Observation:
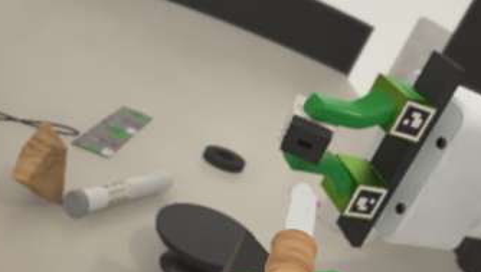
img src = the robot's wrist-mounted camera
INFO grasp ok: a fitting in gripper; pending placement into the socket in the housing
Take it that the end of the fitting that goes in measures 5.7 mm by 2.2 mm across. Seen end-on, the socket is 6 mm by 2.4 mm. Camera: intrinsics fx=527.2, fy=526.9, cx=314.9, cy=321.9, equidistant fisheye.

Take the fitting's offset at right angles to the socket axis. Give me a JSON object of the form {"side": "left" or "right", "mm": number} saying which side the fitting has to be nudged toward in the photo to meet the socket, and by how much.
{"side": "left", "mm": 2.8}
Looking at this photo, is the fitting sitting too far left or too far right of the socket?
It's sitting too far right.
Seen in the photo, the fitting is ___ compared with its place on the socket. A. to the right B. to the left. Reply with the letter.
A
